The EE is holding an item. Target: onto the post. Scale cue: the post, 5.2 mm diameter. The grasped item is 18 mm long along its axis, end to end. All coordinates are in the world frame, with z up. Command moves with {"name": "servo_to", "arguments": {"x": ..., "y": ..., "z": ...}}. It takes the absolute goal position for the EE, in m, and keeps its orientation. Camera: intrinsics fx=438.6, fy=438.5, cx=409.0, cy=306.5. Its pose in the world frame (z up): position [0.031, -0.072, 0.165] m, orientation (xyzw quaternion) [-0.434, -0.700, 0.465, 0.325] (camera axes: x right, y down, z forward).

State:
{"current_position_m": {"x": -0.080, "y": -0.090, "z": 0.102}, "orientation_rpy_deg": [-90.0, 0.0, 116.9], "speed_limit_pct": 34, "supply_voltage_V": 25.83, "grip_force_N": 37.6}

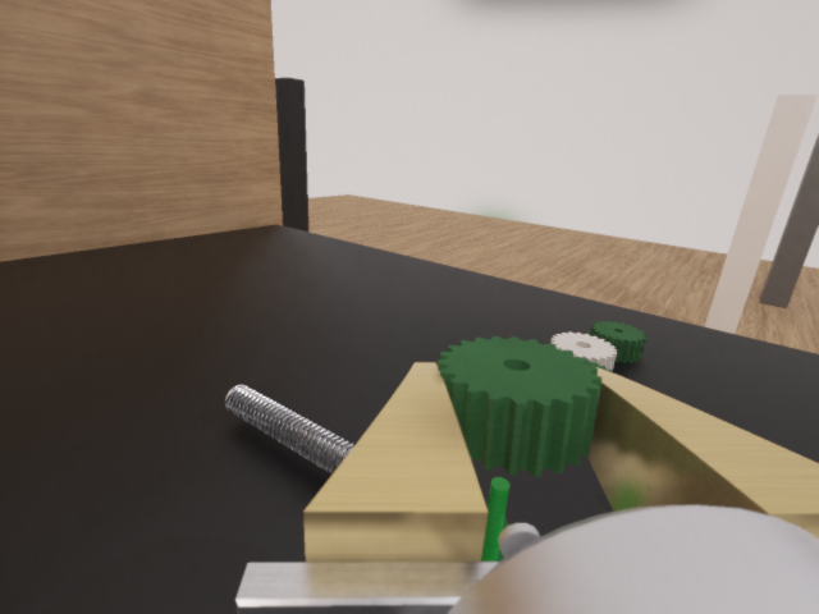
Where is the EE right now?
{"x": -0.080, "y": -0.090, "z": 0.102}
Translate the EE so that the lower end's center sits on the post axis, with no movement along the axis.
{"name": "servo_to", "arguments": {"x": -0.081, "y": -0.090, "z": 0.102}}
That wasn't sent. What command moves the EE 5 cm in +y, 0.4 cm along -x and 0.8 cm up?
{"name": "servo_to", "arguments": {"x": -0.084, "y": -0.040, "z": 0.110}}
